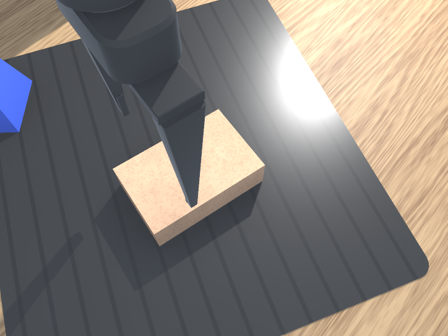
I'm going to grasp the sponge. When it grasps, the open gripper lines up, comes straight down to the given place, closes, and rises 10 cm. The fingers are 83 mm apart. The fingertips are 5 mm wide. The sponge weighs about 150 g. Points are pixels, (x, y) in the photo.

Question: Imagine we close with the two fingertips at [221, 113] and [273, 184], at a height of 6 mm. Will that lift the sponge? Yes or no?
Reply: No
